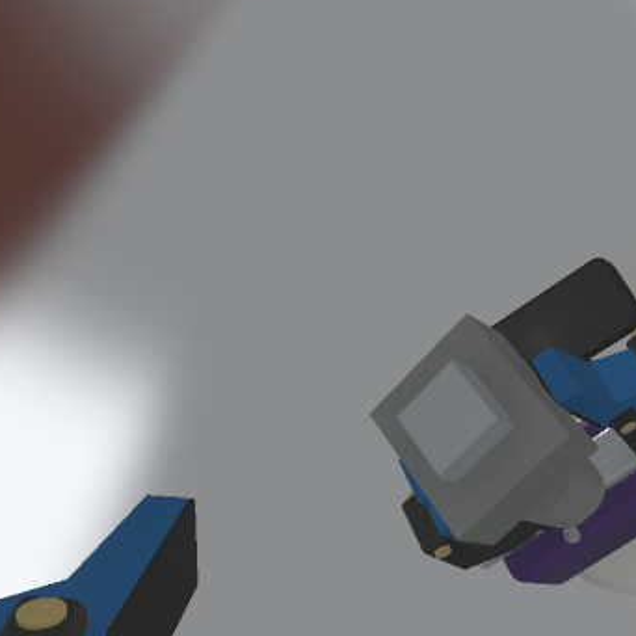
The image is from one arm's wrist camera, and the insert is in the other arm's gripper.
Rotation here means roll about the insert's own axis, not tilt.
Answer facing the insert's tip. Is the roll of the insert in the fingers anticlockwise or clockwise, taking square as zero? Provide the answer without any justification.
anticlockwise
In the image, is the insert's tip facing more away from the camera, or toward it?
toward
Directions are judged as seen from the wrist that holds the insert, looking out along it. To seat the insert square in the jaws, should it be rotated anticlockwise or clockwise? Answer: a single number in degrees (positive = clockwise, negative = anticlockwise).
-9
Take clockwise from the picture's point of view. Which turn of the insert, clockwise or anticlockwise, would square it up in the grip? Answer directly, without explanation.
clockwise
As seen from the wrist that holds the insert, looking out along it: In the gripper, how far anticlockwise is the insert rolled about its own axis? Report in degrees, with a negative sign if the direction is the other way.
-9
